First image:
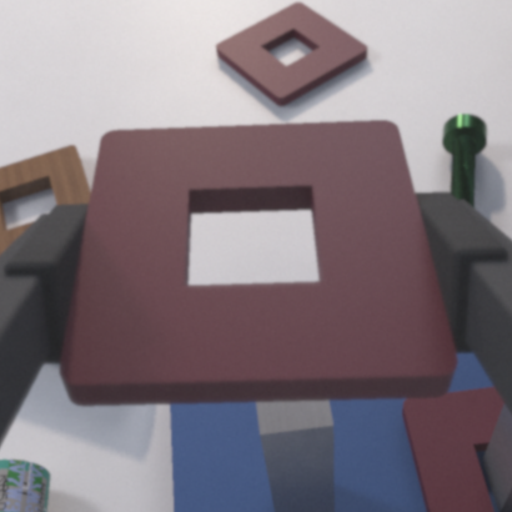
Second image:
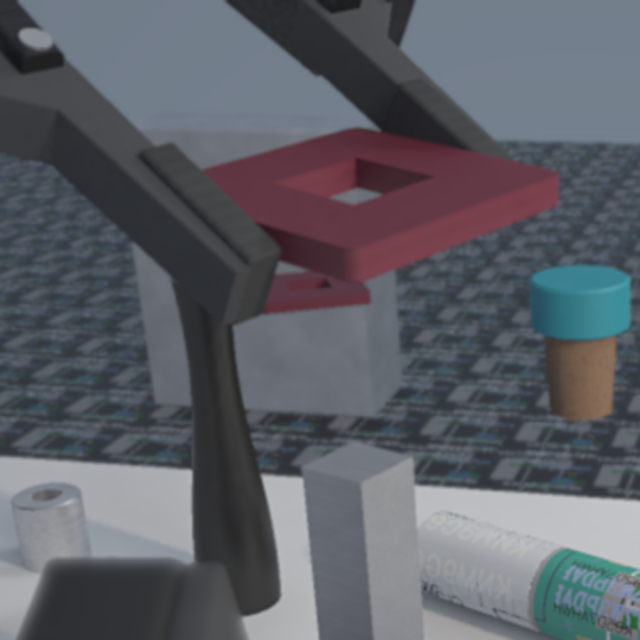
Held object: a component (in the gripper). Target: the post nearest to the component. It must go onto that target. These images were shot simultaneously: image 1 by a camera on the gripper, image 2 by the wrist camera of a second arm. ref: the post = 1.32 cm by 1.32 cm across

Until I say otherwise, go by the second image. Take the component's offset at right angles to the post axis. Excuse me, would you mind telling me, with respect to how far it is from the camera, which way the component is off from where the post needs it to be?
Too far from the camera
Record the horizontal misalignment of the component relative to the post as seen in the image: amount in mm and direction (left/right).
3 mm right
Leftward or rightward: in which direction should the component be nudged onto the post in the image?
Leftward
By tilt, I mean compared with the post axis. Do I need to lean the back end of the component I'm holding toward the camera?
No.
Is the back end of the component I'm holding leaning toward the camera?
Yes.
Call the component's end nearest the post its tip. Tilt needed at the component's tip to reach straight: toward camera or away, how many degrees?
Toward, 5.6°
